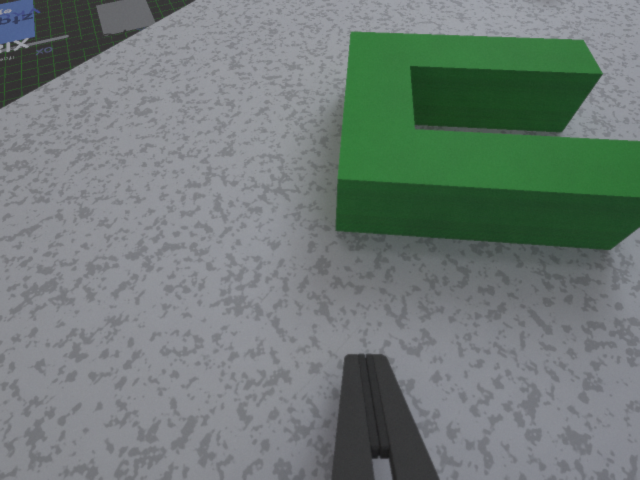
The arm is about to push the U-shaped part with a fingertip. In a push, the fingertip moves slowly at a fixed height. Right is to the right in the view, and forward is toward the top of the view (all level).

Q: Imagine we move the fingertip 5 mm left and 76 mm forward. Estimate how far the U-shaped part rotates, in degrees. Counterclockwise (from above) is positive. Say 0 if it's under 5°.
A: -14

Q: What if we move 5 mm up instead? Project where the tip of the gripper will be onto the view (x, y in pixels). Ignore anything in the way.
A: [366, 353]
